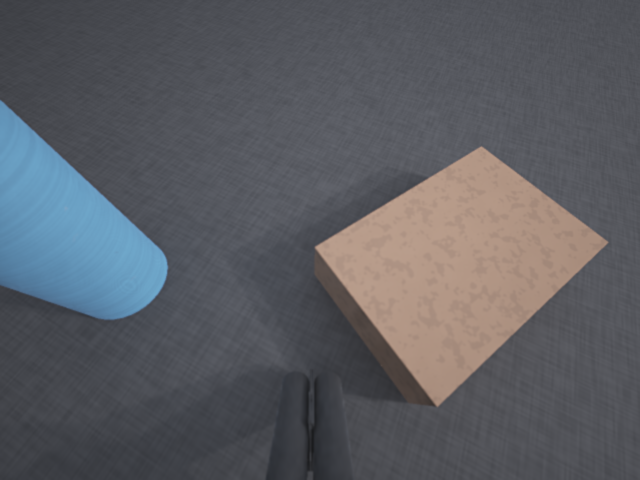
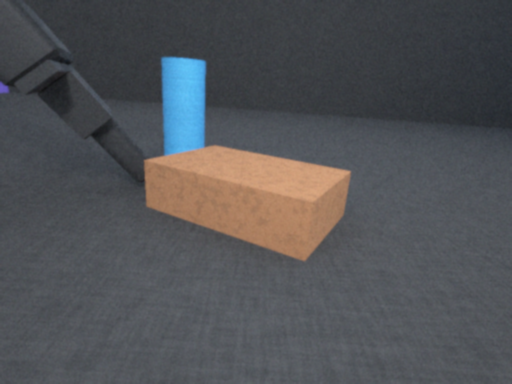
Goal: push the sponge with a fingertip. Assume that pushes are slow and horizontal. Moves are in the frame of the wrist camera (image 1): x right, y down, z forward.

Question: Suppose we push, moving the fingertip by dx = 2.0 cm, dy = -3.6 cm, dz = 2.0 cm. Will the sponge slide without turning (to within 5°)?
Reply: No
